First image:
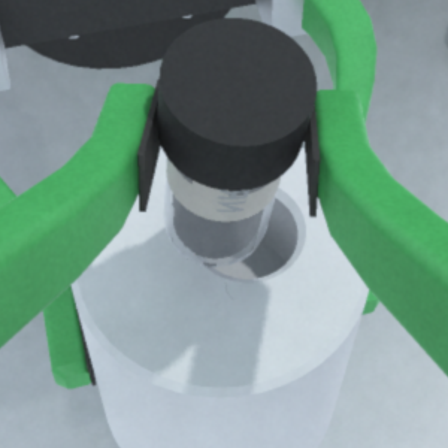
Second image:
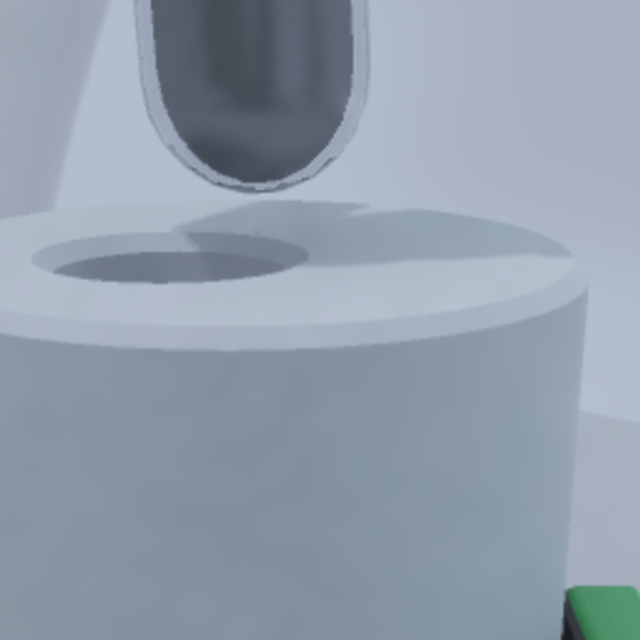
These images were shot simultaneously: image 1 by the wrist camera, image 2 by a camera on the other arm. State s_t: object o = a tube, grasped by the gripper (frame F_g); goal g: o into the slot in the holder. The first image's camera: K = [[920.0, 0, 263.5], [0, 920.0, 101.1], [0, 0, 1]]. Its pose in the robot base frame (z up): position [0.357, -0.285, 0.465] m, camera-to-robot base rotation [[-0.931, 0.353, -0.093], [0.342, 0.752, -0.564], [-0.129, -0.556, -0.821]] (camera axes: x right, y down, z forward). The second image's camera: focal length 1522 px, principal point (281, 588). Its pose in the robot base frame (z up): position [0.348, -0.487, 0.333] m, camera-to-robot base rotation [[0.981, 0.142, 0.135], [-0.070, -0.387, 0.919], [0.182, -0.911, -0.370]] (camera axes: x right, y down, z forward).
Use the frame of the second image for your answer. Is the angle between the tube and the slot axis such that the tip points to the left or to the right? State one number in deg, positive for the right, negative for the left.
3

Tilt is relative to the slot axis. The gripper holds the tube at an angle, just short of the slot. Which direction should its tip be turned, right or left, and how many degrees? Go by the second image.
Left, 3 degrees

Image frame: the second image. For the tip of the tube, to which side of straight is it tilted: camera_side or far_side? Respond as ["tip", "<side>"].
["tip", "camera_side"]

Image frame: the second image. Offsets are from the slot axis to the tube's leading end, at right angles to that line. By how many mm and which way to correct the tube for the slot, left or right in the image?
7.5 mm left

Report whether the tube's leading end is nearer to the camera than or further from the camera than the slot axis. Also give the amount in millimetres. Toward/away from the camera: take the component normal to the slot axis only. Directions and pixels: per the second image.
2.2 mm further

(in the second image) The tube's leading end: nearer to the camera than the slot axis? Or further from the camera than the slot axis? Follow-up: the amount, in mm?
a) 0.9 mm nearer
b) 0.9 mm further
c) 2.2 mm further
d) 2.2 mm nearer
c
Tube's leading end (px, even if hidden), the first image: (212, 237)
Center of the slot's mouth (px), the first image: (247, 229)
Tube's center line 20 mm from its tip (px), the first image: (221, 181)
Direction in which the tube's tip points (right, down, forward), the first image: [-0.12, 0.57, 0.81]
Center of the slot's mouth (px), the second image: (170, 255)
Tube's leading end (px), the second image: (263, 191)
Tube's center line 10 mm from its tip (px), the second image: (254, 59)
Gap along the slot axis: 4.6 mm
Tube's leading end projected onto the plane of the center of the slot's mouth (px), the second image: (263, 249)
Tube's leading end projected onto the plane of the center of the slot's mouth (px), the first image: (212, 249)

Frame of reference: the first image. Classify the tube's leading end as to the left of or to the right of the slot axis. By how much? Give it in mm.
6.4 mm left

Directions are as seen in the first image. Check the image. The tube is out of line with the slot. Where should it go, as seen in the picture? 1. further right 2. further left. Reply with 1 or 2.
1
